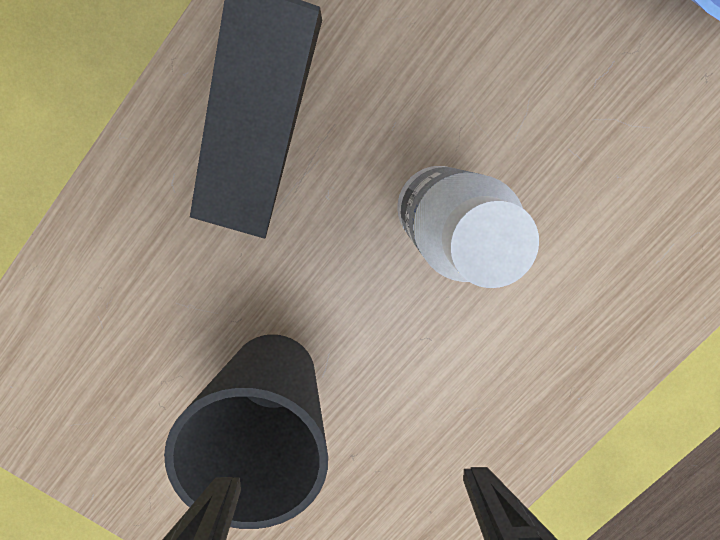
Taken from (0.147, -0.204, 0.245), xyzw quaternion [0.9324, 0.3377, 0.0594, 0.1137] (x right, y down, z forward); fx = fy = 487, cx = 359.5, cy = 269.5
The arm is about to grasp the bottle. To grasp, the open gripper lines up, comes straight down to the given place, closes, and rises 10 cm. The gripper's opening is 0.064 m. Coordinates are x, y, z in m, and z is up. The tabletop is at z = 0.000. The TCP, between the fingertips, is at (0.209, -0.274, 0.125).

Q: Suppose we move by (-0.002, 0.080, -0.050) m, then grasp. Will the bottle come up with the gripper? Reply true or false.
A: true
